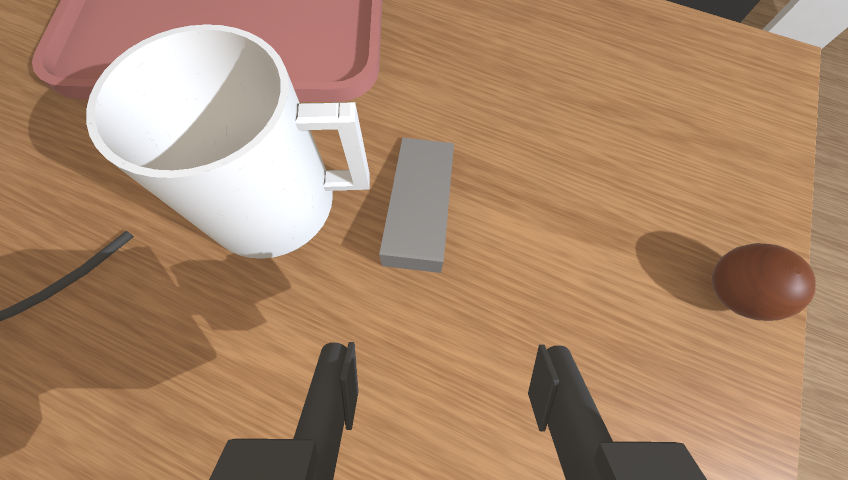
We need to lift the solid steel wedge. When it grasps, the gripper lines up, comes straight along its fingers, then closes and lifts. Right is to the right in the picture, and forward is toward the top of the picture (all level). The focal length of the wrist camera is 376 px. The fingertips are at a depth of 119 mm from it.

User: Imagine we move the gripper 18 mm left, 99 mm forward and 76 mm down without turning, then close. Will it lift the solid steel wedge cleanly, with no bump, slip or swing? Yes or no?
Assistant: No
